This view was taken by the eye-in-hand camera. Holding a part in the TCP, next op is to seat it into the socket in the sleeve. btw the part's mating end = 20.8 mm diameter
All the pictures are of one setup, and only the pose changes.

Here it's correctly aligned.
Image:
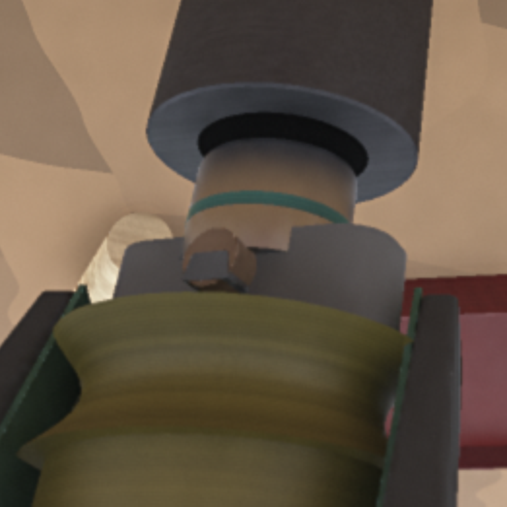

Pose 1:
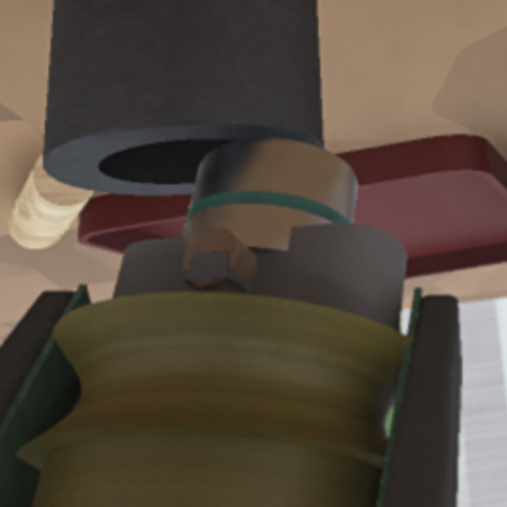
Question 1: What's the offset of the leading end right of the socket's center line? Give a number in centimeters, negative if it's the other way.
+1.18

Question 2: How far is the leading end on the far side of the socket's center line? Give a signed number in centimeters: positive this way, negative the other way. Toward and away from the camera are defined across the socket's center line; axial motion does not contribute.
-0.48

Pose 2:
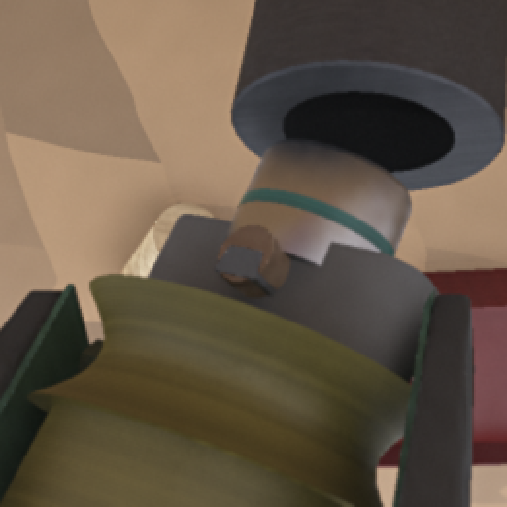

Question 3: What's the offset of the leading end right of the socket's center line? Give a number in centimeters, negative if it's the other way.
-0.30

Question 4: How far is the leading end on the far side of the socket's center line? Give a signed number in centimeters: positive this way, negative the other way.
+0.38

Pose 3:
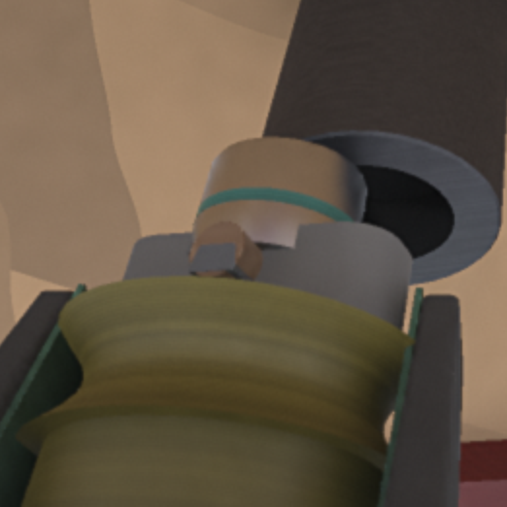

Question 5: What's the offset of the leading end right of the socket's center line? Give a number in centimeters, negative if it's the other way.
-1.22

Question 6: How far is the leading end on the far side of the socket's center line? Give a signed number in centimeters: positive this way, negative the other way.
-0.83

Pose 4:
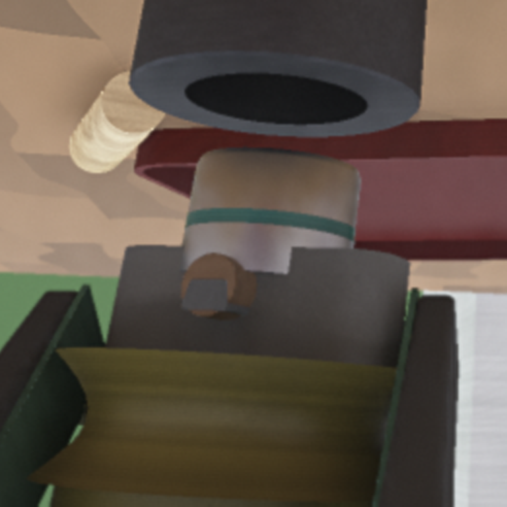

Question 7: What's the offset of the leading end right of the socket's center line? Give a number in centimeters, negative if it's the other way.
+0.15

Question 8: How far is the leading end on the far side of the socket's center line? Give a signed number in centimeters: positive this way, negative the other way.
+0.58

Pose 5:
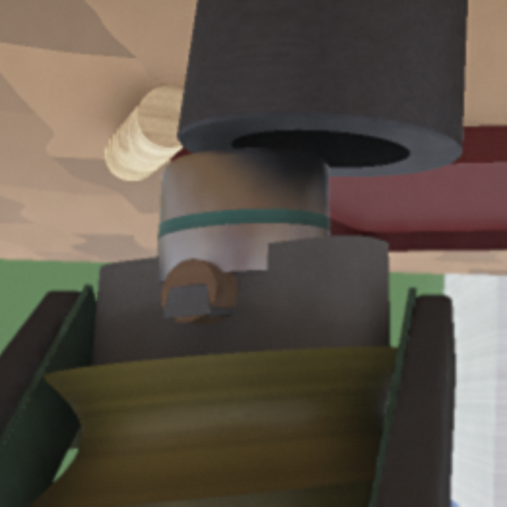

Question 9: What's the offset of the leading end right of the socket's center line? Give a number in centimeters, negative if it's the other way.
-0.91

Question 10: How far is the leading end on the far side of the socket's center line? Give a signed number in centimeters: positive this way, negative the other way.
+0.28

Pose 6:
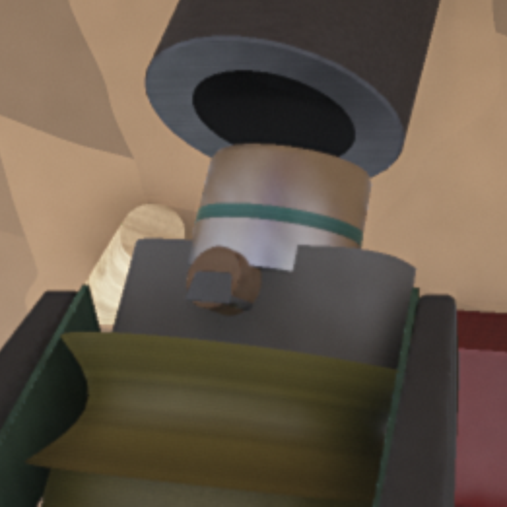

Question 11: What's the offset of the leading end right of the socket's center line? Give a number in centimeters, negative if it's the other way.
+0.44

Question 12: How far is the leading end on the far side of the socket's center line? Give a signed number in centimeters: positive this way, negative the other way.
-0.38
